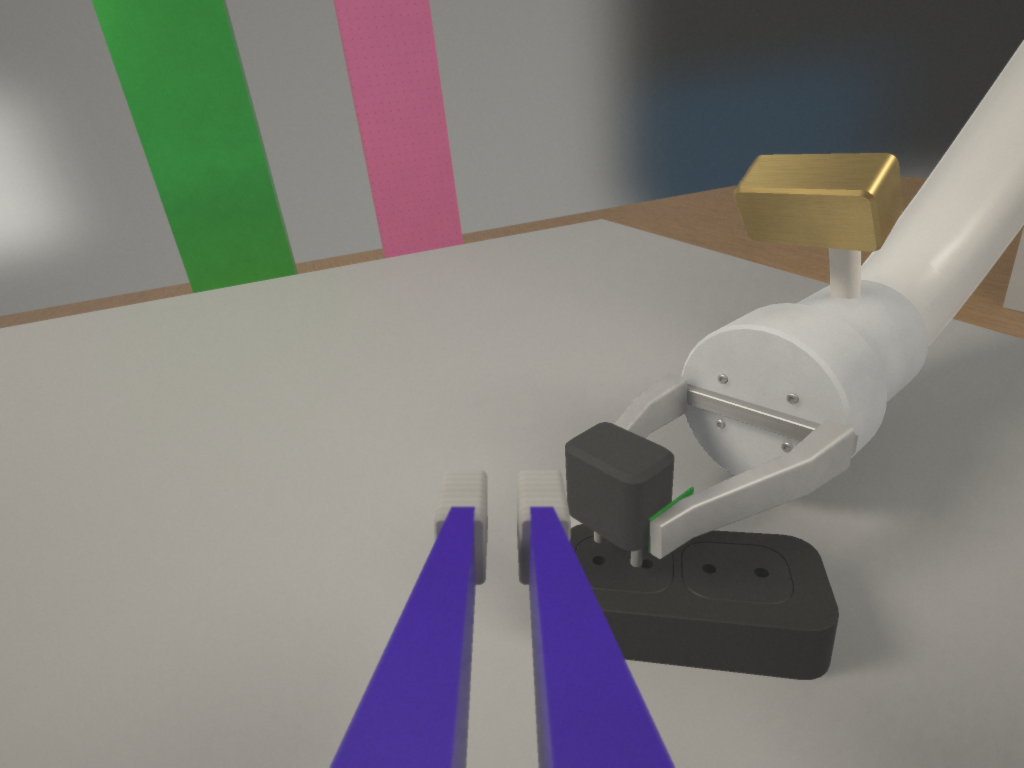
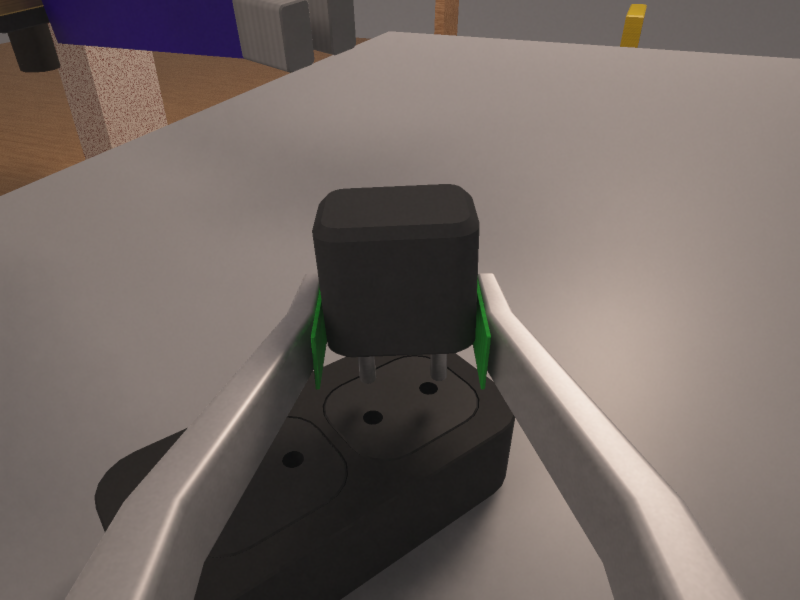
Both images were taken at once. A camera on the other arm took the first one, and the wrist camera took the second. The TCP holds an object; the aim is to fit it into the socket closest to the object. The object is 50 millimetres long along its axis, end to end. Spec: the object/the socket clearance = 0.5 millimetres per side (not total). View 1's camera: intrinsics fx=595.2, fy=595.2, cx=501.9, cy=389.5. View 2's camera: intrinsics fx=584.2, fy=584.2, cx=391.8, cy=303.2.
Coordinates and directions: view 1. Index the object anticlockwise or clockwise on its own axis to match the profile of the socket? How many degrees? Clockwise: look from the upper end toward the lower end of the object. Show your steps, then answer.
Across its lower end, its midline runs from (595, 537) to (640, 566)
Matched to the socket, that would run from (588, 548) to (647, 554)
So it's rolled about 37° clockwise
Answer: 37 degrees anticlockwise
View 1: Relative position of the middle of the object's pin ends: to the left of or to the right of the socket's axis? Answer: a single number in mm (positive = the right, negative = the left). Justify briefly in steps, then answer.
Lower end at (617, 551), socket at (622, 562)
Gap along the axis ≈ 6.6 mm
Pushed straight in, it lands at (617, 564)
Its miss has a component of 4.8 px to the left
Scale that way ≈ 2.52 px/mm
Offset = 4.8 / 2.52 = 1.9 mm
Answer: -1.9
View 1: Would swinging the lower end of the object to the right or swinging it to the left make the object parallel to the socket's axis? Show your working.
Lower end at (617, 551)
50 mm back along its center line: (618, 447)
If it were straight, that would be at (613, 444)
The difference has a component of 4.6 px to the right
At about 2.81 px/mm, that's 4.6 / 2.81 = 1.6 mm
Its upper end leans asin(1.6 / 50) = 2° that way, so its lower end points to the left
Answer: right
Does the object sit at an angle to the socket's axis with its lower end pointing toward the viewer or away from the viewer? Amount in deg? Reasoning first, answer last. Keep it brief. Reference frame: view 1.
If it were straight, the object would be seen about 49° from end-on
It's seen about 47° from end-on
Its upper end leans 49 - 47 = 2° toward the viewer, so its lower end points away from the viewer
Answer: 2 degrees away
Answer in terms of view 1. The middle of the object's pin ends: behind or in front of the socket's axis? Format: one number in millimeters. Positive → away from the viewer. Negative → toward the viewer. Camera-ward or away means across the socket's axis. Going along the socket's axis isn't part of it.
-1.4
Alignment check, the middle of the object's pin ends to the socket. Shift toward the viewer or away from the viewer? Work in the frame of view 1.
away
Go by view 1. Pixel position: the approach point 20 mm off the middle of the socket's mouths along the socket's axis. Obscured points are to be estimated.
(621, 522)
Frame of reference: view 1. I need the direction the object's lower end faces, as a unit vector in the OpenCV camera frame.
[0.09, 0.88, 0.47]
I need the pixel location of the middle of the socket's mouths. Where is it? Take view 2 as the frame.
(401, 402)
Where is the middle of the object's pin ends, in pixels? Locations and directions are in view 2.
(403, 378)
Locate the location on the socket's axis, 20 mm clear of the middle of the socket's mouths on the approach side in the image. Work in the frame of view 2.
(402, 344)
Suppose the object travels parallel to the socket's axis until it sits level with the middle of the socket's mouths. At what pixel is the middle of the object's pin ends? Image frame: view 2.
(403, 396)
